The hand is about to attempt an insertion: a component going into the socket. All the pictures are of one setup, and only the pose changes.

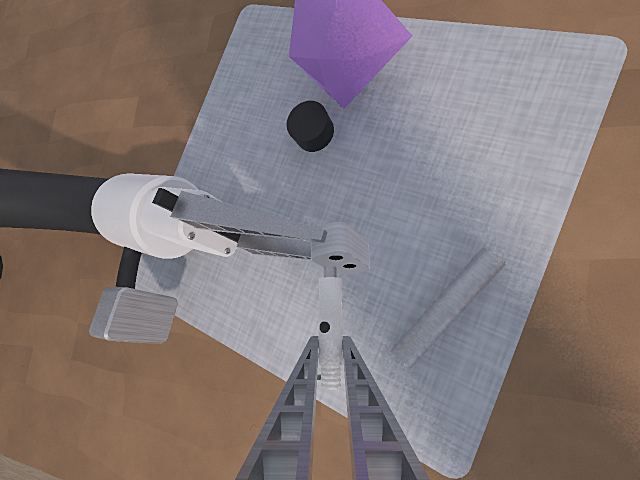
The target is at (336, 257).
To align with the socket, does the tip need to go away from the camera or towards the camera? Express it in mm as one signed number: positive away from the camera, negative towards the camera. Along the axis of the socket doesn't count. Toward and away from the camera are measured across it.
-2.2
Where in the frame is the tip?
(330, 267)
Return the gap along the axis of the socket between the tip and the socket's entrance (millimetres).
4.2 mm

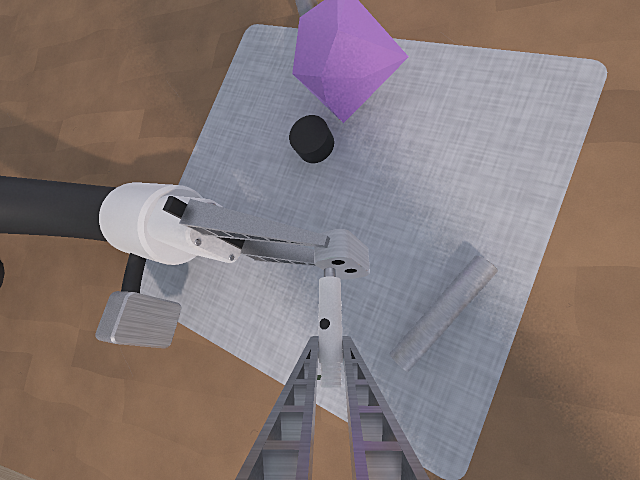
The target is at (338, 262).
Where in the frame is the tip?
(329, 269)
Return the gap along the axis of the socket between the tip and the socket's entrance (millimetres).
4.0 mm

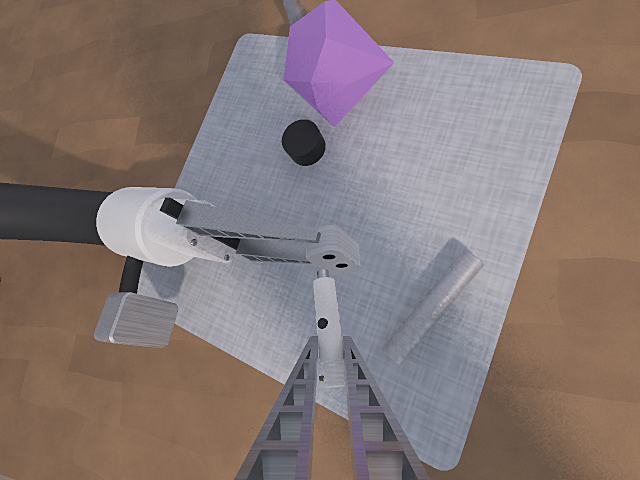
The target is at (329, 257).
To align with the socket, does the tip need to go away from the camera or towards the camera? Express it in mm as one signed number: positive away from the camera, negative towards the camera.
+2.1
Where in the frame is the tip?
(322, 271)
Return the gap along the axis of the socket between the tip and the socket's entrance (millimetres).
9.4 mm

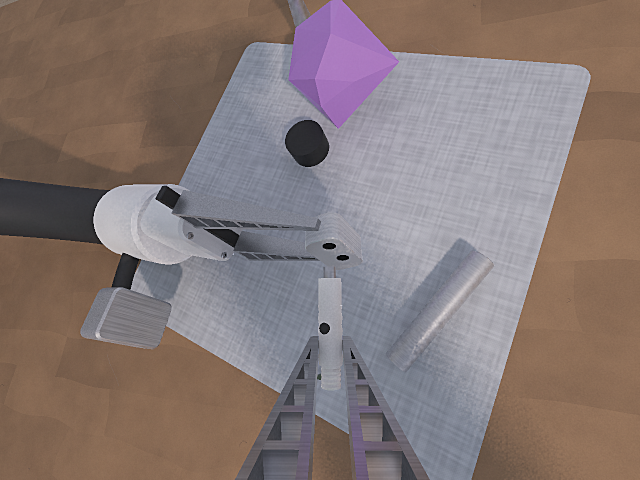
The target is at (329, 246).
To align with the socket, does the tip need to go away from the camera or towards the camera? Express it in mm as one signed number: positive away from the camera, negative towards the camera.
+2.1
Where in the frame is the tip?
(329, 267)
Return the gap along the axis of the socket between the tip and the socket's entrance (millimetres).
13.0 mm

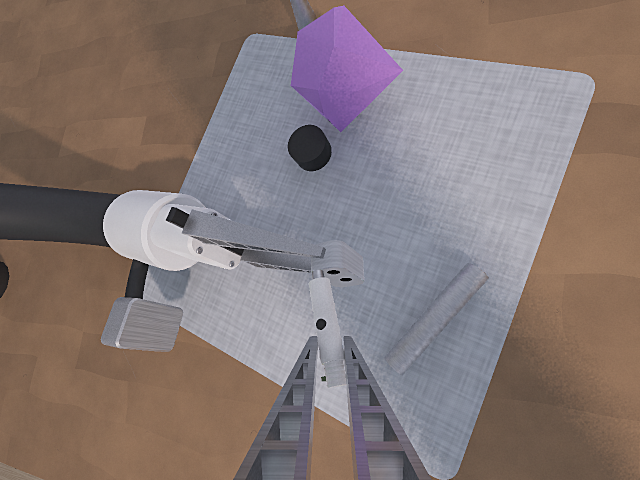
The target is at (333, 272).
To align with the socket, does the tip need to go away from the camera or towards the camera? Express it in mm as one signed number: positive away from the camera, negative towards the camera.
+6.9
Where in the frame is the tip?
(317, 272)
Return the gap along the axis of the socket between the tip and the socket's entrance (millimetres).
2.2 mm

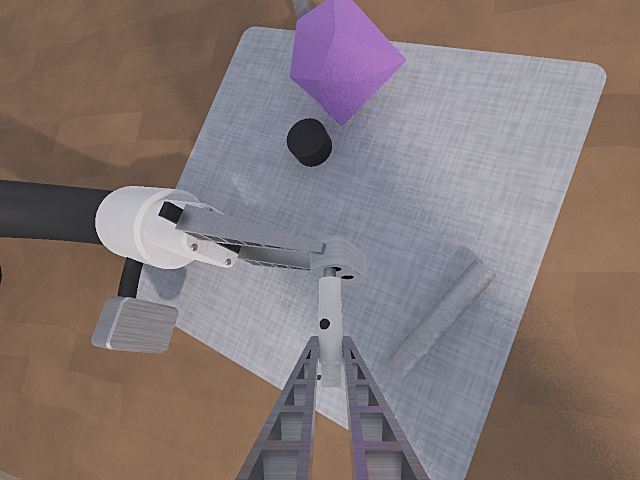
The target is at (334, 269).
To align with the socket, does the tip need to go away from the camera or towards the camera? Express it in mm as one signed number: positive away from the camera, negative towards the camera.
+0.3
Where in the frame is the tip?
(329, 269)
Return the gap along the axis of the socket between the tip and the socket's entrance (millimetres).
0.2 mm

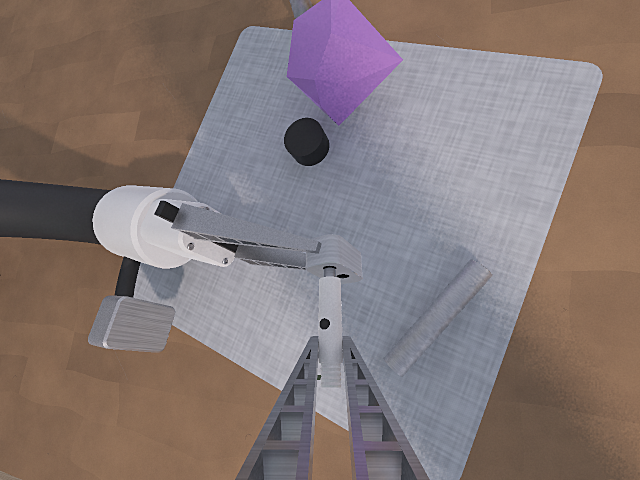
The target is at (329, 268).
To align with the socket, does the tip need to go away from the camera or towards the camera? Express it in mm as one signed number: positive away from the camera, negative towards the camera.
0.0
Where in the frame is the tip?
(329, 269)
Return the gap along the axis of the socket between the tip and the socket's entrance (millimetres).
0.8 mm

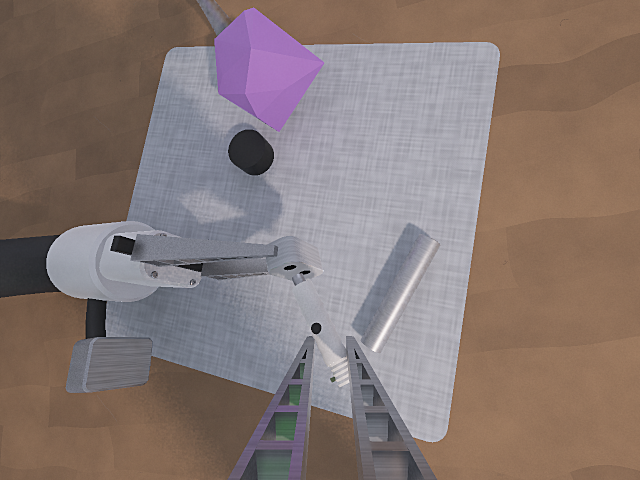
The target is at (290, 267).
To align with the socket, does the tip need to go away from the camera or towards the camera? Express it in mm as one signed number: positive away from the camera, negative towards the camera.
+10.8
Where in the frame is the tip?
(297, 276)
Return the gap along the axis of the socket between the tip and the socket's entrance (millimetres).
9.6 mm
